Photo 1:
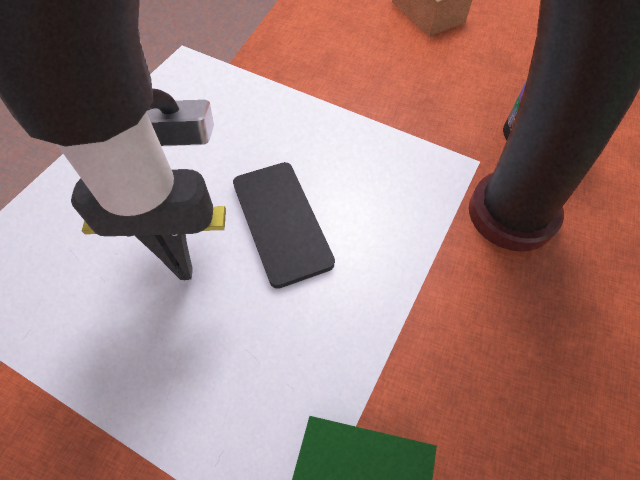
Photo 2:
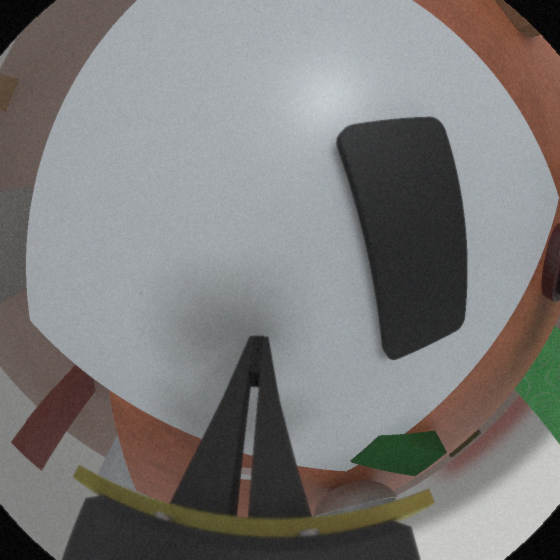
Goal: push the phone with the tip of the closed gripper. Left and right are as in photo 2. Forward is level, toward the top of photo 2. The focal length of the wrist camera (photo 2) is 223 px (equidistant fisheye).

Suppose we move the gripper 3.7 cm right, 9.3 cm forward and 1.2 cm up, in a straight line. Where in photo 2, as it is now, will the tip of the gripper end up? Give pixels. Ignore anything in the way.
[340, 162]

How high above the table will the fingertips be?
1.6 cm

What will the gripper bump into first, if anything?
Nothing

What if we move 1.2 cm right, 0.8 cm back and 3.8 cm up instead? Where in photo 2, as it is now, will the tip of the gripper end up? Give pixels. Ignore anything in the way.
[282, 403]
